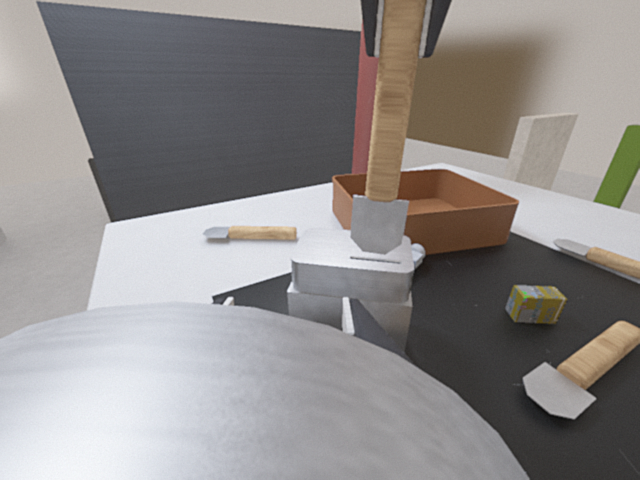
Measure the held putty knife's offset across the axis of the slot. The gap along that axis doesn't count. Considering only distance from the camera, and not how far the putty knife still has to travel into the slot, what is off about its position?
It is too close to the camera
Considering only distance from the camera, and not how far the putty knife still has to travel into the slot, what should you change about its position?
Move it farther from the camera
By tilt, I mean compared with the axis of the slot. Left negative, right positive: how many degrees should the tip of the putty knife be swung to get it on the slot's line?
2°
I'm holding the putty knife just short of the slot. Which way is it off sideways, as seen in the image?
Left.
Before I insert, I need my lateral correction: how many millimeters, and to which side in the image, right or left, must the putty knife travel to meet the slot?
1.1 mm, right
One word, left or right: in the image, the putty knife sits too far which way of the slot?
left
